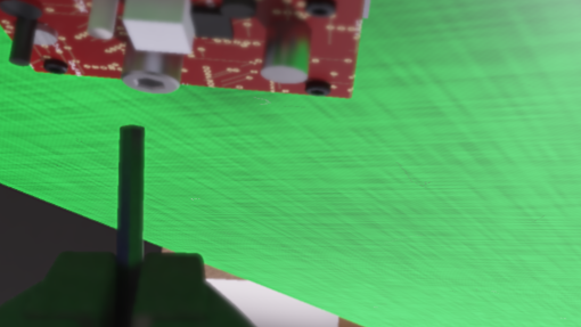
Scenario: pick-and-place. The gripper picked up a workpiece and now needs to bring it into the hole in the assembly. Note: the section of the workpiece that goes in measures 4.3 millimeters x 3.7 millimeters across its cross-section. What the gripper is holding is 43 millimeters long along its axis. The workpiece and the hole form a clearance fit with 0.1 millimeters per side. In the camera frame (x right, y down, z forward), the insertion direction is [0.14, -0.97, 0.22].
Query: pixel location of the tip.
x=132, y=128
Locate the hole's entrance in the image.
x=149, y=84
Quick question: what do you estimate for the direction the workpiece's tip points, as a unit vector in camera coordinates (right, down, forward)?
[0.01, -0.97, 0.24]
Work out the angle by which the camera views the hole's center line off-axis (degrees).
71
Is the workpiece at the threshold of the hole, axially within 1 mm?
no
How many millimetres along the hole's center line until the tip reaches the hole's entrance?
7.9 mm
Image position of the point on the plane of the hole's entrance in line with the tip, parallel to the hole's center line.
x=140, y=78
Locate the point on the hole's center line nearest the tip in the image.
x=142, y=133
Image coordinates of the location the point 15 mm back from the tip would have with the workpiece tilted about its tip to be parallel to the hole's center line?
x=117, y=226
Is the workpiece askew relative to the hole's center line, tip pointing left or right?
left
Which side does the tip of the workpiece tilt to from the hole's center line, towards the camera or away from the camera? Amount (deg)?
1 degree away
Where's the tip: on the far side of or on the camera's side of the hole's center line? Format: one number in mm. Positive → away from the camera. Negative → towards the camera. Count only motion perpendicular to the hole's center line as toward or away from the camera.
-1.7
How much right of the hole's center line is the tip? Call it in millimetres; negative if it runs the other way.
-1.5
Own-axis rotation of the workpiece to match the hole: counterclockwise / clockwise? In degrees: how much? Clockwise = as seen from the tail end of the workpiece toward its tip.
8 degrees counterclockwise
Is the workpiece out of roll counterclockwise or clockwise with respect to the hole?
clockwise
